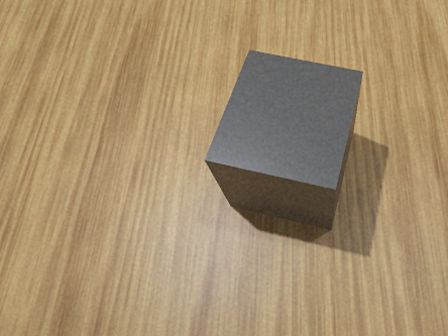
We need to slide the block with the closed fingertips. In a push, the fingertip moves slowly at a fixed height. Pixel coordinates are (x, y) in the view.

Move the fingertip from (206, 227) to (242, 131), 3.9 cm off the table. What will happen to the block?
It slides, and turns clockwise by about 30° (seen from above).
